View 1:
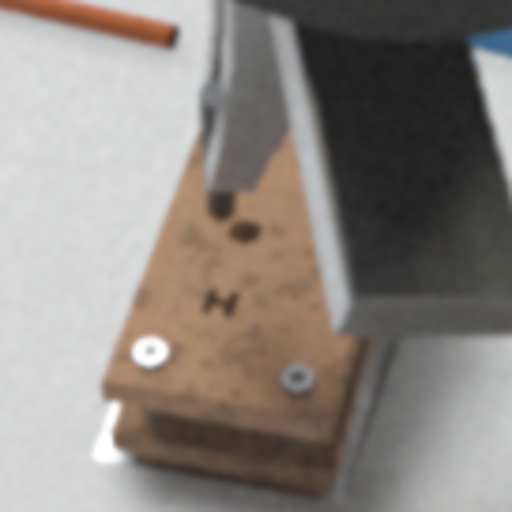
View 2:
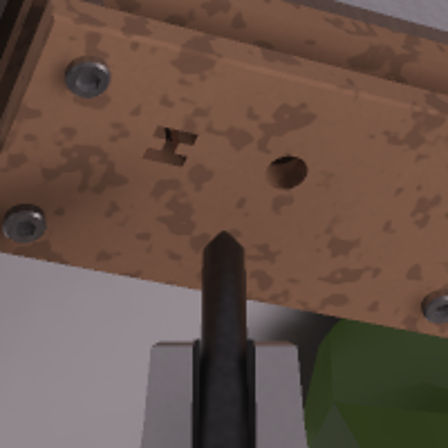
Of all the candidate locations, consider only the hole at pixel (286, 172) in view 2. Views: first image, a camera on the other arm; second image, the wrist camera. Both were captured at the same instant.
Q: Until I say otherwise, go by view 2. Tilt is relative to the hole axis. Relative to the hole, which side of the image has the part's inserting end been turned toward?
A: Right
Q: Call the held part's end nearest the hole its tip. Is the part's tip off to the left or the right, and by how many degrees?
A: The right, 8°
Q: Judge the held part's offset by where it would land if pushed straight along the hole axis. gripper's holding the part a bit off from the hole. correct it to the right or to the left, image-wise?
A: to the right
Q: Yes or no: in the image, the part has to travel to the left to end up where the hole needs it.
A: No
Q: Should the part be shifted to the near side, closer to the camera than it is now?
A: No
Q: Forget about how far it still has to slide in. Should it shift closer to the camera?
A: No
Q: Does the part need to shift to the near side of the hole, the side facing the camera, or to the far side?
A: far
